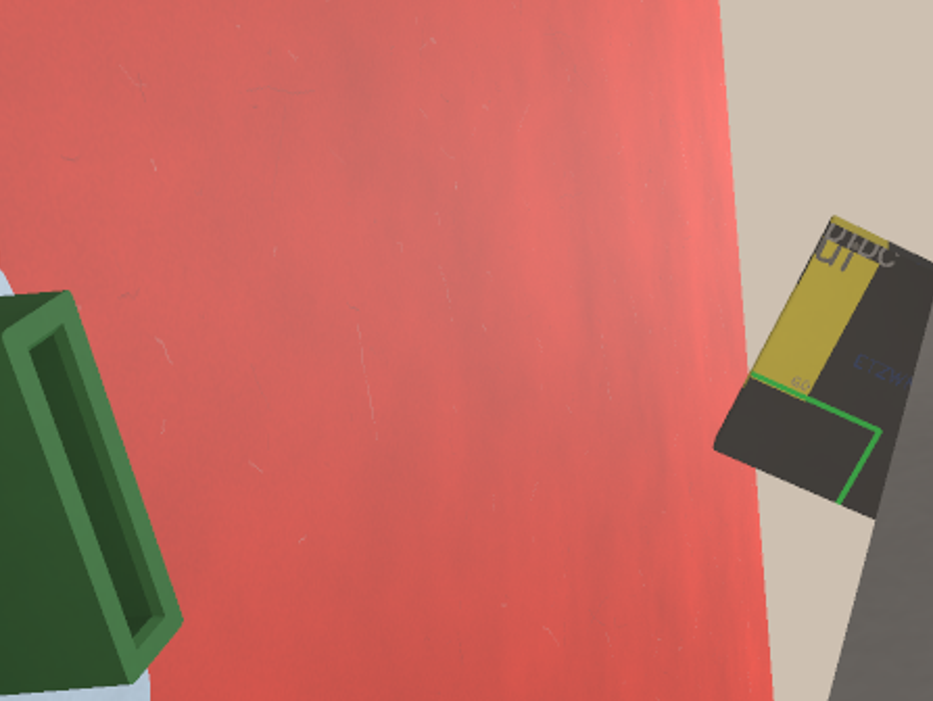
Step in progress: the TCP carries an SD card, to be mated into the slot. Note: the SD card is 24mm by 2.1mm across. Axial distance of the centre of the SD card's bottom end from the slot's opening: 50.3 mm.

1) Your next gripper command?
Swing the SD card's rear end 29° toward the top of the picture and 16° toward the viewer, pivoting on its leading end. Shift the SD card 8 mm toward the bottom of the picture and 13 mm toward the viewer. Then guide it straight in.

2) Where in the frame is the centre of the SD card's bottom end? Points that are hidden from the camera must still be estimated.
[770, 334]

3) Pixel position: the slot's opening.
[100, 490]

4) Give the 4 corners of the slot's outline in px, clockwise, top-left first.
[34, 351], [60, 333], [159, 614], [138, 639]

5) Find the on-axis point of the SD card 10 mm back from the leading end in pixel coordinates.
[873, 381]

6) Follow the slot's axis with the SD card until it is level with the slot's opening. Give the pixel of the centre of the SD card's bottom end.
[194, 384]

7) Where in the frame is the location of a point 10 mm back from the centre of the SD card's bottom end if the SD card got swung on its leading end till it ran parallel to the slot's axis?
[885, 324]

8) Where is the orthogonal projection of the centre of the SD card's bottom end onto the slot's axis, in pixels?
[753, 434]
